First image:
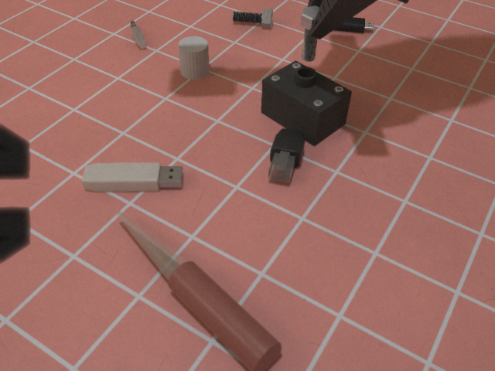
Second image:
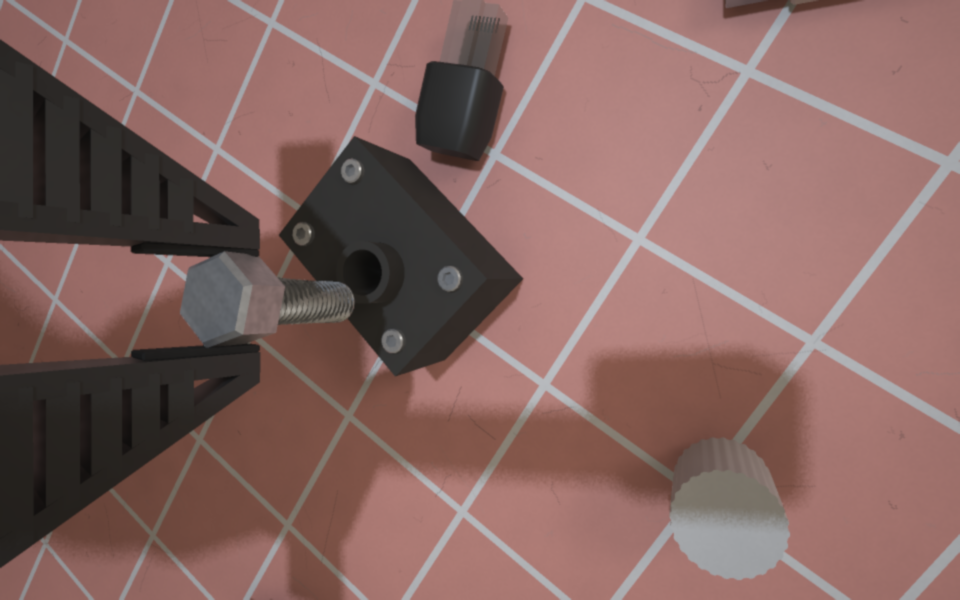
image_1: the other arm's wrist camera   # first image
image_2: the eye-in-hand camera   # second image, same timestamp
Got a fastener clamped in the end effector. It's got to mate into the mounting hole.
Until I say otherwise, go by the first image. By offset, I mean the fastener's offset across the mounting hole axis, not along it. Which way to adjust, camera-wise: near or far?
Near.
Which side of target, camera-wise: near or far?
Far.
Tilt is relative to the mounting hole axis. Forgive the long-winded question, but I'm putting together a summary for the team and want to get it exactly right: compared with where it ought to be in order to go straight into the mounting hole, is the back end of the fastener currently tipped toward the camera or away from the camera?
Toward
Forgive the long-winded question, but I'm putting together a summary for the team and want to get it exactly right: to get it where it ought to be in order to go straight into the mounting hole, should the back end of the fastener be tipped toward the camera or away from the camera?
Away
